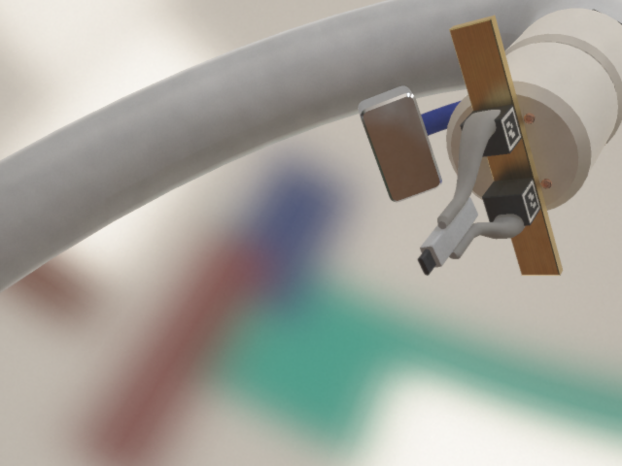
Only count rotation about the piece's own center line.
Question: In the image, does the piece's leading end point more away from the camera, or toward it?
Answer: toward
